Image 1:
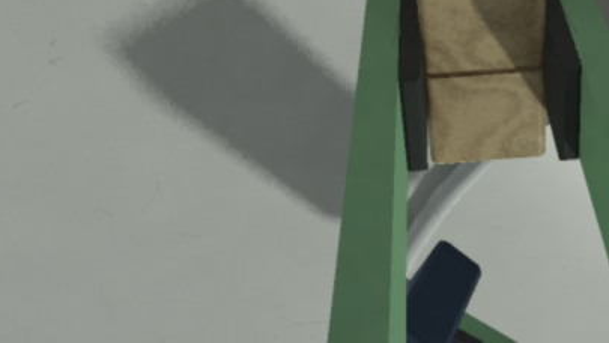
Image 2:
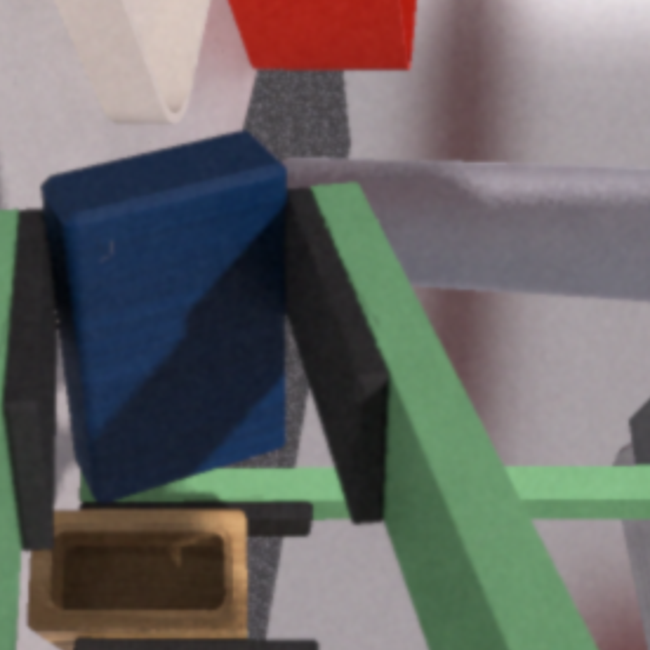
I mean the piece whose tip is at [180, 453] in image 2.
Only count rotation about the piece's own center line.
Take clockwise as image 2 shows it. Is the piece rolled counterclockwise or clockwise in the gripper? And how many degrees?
counterclockwise, 17°
